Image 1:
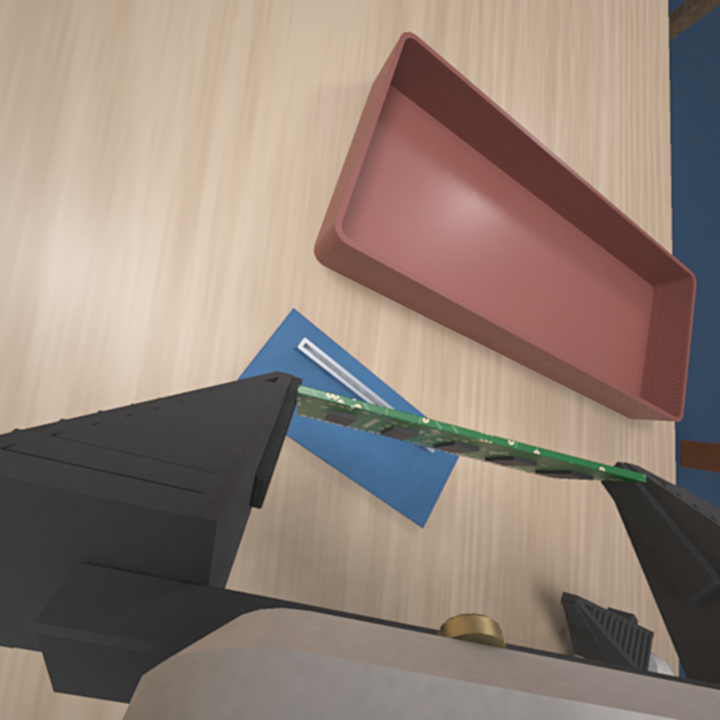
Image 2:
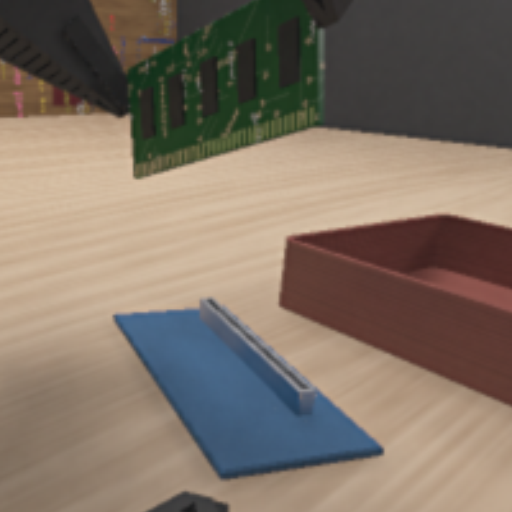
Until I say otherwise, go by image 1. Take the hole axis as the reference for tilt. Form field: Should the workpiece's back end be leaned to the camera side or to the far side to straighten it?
The back end should be leaned 16° to the far side.

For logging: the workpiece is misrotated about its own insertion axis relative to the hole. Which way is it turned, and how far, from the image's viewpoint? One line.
counterclockwise 19 degrees

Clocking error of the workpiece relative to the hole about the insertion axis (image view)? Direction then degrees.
CCW 19 deg

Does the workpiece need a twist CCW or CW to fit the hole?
It needs a 19° twist CW.

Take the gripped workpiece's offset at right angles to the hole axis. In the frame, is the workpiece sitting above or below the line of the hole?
Below

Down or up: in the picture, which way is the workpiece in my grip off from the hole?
down

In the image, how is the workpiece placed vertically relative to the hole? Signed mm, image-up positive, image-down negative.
-13 mm

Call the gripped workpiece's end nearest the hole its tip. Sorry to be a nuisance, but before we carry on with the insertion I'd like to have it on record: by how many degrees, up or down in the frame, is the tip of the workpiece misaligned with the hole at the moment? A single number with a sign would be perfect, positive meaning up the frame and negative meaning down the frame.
-9°

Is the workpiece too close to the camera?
Yes.

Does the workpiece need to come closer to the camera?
No.

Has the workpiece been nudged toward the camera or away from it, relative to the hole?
Toward it
